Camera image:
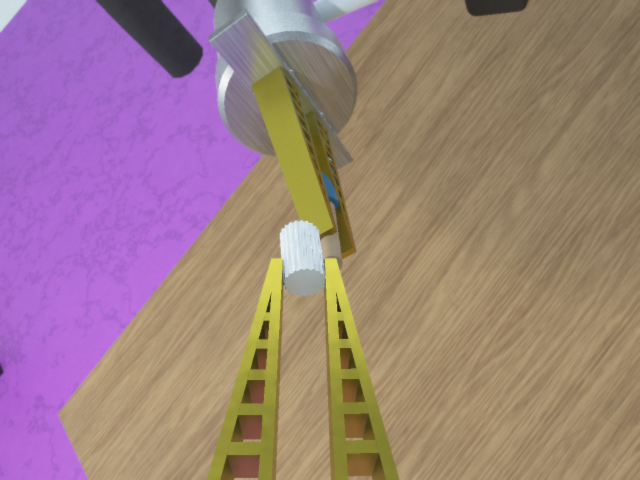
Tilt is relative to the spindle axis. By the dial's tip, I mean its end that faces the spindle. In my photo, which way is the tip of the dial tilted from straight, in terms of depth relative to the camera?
Toward the camera
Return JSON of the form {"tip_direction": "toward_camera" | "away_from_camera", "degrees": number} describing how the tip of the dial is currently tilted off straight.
{"tip_direction": "toward_camera", "degrees": 11}
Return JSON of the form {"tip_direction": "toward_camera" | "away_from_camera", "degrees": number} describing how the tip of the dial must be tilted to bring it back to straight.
{"tip_direction": "away_from_camera", "degrees": 11}
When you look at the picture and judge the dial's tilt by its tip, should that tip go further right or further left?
The tip should go further right.
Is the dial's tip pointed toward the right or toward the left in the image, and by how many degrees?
Toward the left, 3°
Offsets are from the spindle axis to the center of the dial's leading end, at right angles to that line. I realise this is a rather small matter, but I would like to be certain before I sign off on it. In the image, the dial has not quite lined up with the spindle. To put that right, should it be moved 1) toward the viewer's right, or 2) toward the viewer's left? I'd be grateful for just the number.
1
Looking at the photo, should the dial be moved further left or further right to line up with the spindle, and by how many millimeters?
Further right, 11.5 mm
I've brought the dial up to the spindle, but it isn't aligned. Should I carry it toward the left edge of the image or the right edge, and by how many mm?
The right edge, 11.5 mm
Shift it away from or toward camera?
Away
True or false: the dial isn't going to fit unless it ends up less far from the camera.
False
